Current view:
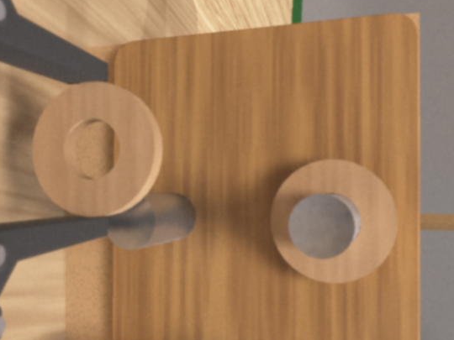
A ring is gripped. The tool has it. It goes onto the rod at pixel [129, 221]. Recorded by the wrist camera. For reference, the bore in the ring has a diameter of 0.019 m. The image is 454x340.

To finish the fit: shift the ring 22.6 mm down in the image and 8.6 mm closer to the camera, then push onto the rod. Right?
No. Swing the ring's back end 4 deg farther from the camera, pivoting on its leading end. Then make that move, and guide it straight on.
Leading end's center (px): (101, 150)
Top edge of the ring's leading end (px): (103, 85)
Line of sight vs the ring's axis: 27 deg
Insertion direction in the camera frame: [0.34, 0.02, 0.94]
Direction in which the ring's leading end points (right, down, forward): [0.27, 0.01, 0.96]
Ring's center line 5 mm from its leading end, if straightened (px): (93, 149)
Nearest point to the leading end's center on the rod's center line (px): (123, 221)
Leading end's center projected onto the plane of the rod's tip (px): (107, 151)
